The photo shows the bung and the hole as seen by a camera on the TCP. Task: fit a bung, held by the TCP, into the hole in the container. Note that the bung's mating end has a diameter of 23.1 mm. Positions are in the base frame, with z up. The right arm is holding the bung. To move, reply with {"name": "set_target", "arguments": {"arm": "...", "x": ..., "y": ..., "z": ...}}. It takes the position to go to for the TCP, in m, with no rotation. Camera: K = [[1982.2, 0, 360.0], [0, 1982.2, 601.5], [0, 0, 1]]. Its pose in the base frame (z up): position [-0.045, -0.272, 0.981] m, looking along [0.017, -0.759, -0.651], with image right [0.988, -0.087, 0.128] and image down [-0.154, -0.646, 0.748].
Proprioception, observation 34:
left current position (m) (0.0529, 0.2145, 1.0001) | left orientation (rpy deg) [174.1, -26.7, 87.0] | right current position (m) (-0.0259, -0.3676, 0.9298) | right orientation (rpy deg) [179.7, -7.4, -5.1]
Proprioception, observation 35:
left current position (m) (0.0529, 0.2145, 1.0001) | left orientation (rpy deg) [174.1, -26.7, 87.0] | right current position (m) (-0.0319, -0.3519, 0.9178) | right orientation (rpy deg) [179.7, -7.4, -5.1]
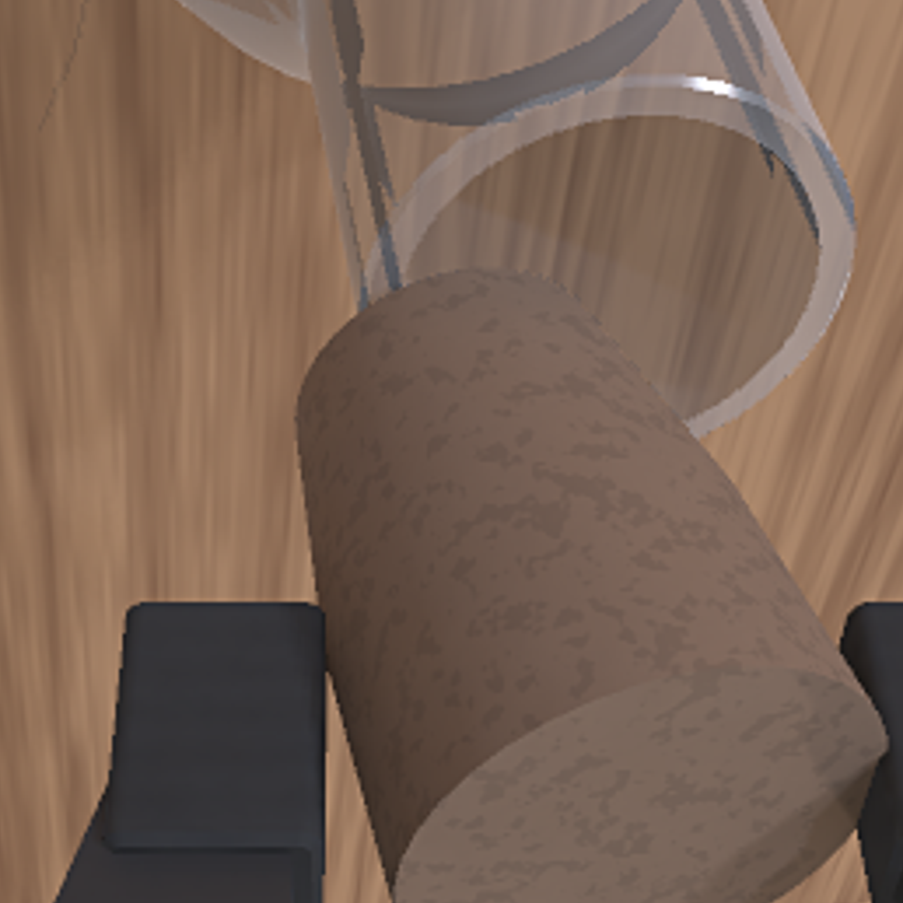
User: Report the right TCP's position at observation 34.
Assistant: (-0.0259, -0.3676, 0.9298)
